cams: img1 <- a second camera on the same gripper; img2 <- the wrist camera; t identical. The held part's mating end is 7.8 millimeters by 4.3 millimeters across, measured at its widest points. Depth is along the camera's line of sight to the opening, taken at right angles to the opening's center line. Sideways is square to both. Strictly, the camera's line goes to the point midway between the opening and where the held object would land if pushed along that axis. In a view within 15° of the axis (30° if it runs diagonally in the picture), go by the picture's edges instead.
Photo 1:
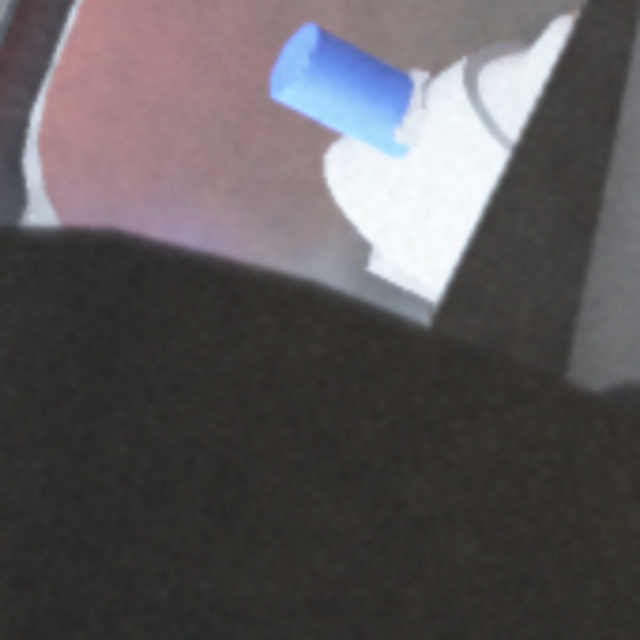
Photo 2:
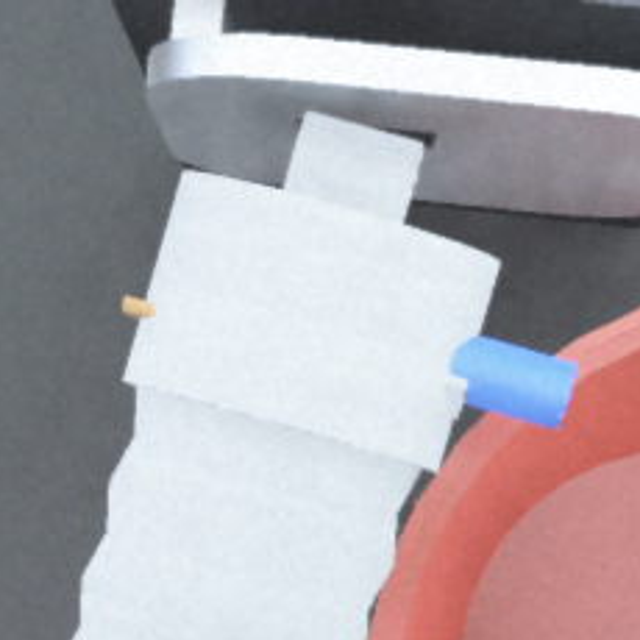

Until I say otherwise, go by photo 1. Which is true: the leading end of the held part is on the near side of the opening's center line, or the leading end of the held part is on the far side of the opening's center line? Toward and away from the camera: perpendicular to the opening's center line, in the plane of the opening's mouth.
Near side
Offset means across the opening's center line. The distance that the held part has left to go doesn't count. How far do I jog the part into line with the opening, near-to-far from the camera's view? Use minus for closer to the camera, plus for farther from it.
+6 mm
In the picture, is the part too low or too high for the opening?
It's too low in the picture.
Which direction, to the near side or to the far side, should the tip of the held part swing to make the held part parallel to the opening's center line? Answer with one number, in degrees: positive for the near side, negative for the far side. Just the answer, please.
-4
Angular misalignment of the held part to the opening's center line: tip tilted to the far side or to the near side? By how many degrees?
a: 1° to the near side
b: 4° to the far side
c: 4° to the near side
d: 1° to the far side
c
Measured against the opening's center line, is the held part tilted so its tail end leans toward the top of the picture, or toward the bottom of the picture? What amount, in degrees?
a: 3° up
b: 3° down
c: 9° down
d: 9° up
c
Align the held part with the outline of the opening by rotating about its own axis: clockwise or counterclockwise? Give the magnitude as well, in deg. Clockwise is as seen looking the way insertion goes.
0°
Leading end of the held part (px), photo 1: [428, 264]
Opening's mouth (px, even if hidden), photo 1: [447, 172]
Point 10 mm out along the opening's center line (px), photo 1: [516, 103]
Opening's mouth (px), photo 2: [366, 134]
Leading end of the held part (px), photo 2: [365, 133]
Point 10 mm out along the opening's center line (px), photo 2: [348, 283]
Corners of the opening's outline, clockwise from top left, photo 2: [299, 119], [433, 133], [430, 148], [301, 134]
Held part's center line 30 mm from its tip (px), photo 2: [233, 583]
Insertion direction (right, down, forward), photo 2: [0.11, -0.99, -0.08]
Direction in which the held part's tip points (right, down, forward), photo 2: [0.28, -0.96, -0.08]
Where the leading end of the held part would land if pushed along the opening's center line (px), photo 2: [367, 113]
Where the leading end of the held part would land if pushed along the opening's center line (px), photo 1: [419, 273]
